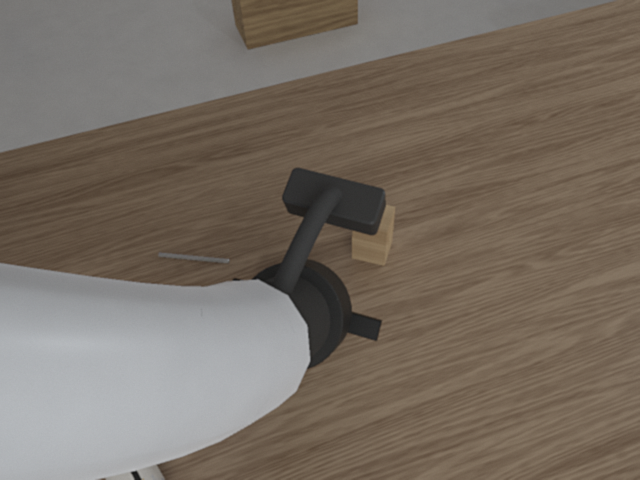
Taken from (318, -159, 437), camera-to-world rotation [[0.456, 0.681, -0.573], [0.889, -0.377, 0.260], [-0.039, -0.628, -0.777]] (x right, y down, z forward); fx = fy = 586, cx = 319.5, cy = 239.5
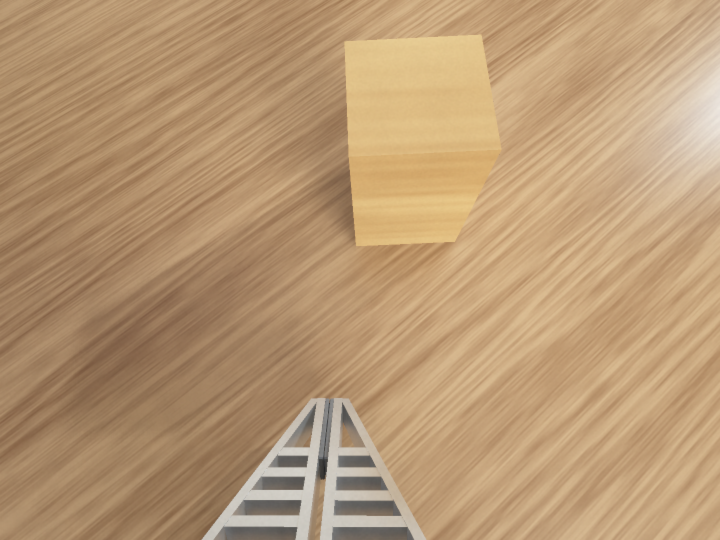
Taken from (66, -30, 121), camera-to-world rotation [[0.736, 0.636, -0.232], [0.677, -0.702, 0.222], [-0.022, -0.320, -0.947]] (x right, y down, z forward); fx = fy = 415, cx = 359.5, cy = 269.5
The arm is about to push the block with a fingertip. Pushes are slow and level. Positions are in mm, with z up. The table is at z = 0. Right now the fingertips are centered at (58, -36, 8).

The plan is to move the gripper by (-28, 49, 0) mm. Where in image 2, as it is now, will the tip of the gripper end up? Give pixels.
(376, 213)

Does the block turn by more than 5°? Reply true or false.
true

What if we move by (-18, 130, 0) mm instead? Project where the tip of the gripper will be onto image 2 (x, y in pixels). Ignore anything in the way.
(558, 69)
